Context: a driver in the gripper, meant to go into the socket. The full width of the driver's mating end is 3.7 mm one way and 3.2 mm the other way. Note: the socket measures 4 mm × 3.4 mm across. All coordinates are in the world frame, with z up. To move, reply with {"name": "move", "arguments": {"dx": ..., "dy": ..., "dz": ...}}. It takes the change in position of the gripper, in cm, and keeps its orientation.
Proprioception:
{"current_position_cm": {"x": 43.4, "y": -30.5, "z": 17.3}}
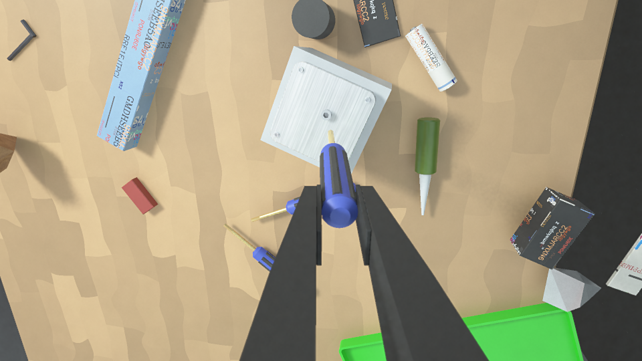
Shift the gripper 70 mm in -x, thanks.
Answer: {"name": "move", "arguments": {"dx": -7.0, "dy": 0.0, "dz": 0.0}}
